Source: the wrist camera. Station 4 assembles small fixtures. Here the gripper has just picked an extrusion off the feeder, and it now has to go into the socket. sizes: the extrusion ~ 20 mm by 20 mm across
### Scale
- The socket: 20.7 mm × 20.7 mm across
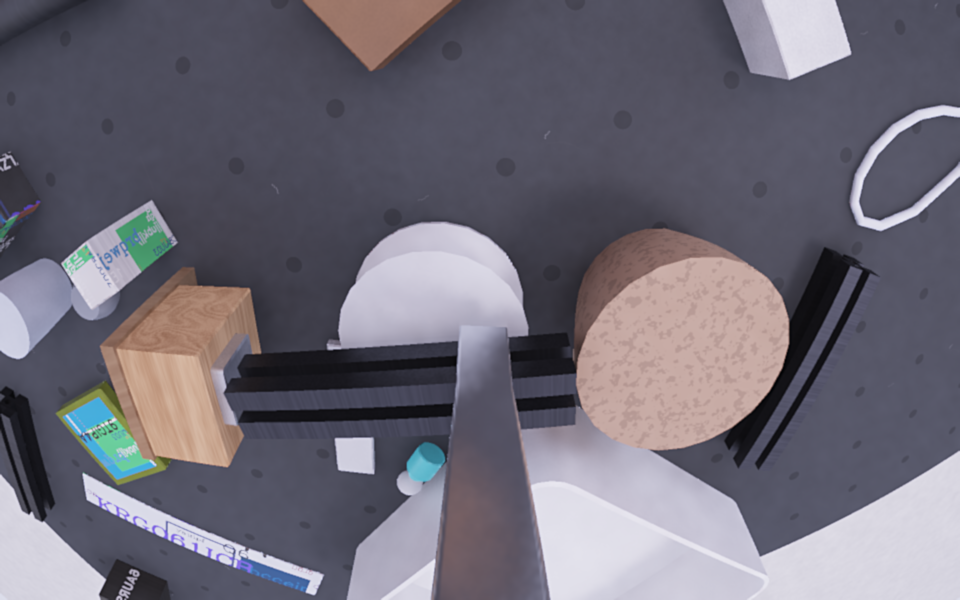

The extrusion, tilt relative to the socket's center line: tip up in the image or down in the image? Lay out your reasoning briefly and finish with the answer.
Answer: Tip at (244, 396)
50 mm back along its center line: (388, 391)
If it were straight, that would be at (391, 407)
The difference has a component of 16.5 px up in the image
At about 3.2 px/mm, that's 16.5 / 3.2 = 5.2 mm
Its tail end leans asin(5.2 / 50) = 6° that way, so its tip points down in the image
=> down

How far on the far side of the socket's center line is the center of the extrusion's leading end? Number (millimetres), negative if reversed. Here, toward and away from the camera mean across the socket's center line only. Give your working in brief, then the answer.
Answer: Tip at (244, 396), socket at (242, 379)
Gap along the axis ≈ 2.5 mm
Pushed straight in, it lands at (237, 395)
Its miss has a component of 3.3 px closer to the camera
Scale that way ≈ 1.18 px/mm
Offset = 3.3 / 1.18 = 2.8 mm
=> -2.8

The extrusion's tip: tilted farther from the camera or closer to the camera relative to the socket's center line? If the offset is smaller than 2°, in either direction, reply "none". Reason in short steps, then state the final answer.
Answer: If it were straight, the extrusion would be seen about 67° from end-on
It's seen about 61° from end-on
Its tail end leans 67 - 61 = 6° closer to the camera, so its tip points farther from the camera
=> farther

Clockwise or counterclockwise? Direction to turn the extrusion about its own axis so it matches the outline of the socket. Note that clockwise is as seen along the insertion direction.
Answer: clockwise
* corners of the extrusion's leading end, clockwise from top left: (244, 354), (263, 399), (245, 439), (223, 393)
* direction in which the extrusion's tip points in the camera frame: [-1.00, 0.08, 0.05]
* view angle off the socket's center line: 66°
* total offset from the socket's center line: 6.3 mm
